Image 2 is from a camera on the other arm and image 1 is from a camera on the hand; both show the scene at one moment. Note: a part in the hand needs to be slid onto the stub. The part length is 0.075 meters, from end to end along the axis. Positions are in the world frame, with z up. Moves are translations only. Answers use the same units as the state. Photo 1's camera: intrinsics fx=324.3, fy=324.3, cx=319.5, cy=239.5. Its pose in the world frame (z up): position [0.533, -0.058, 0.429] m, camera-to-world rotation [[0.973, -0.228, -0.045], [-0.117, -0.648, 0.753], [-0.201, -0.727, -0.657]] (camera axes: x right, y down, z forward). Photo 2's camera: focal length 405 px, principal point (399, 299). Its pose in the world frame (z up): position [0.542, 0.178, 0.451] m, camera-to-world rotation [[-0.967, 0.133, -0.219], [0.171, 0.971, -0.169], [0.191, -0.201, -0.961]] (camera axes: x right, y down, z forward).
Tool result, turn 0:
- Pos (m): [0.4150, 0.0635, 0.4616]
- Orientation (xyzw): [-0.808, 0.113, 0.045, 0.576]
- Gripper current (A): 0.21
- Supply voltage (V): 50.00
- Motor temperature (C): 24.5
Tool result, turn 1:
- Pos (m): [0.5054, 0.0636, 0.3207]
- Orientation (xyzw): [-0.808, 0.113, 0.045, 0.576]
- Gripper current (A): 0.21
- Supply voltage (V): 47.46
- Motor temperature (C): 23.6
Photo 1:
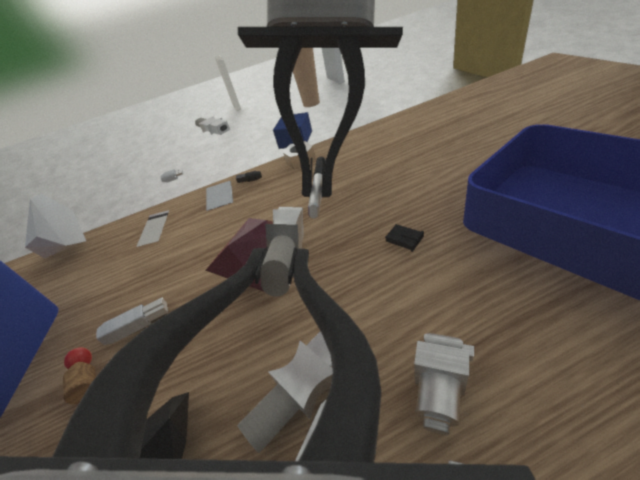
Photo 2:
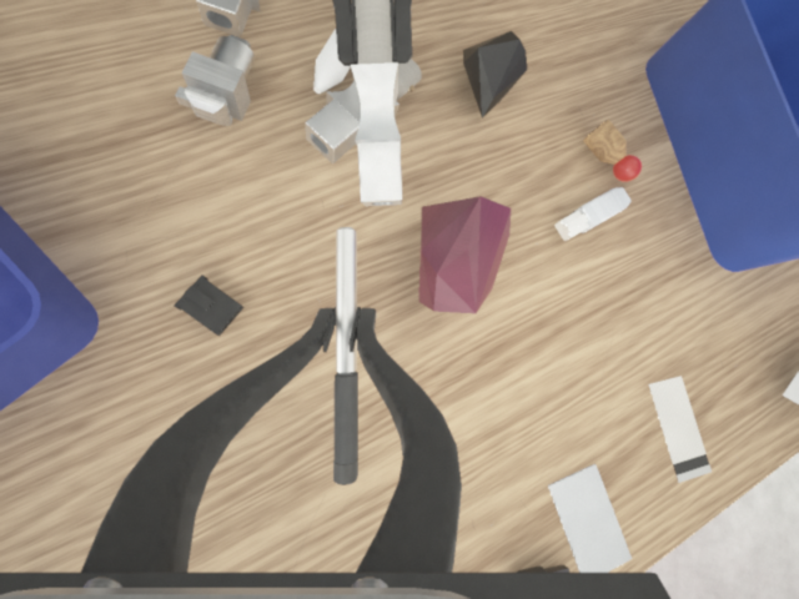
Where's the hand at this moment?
[0.5054, 0.0636, 0.3207]

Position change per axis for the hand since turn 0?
[0.0904, 0.0001, -0.1409]

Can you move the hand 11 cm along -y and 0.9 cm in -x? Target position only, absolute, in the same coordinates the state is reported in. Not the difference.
[0.4964, -0.0464, 0.3207]
